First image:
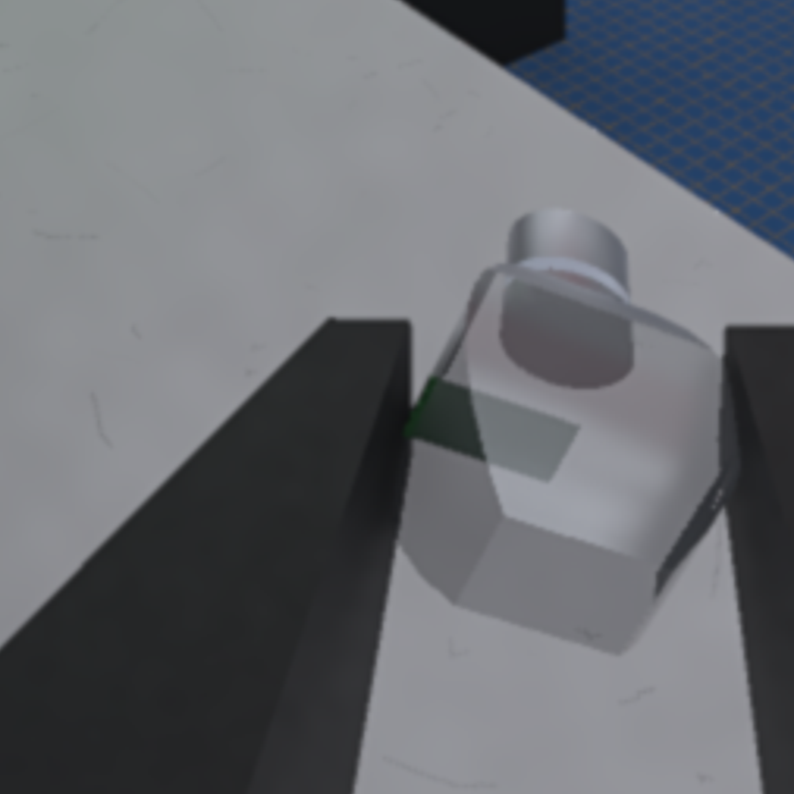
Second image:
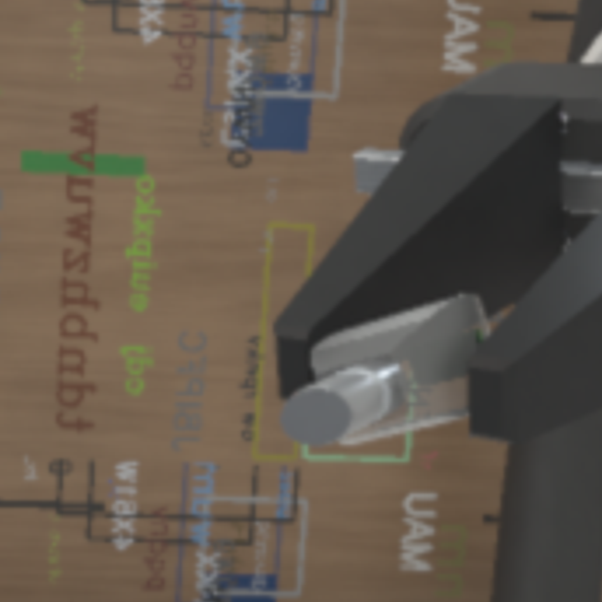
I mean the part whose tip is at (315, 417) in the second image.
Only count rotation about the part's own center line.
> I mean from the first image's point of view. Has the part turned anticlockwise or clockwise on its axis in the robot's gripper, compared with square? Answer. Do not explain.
clockwise
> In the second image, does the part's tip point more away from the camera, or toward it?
toward
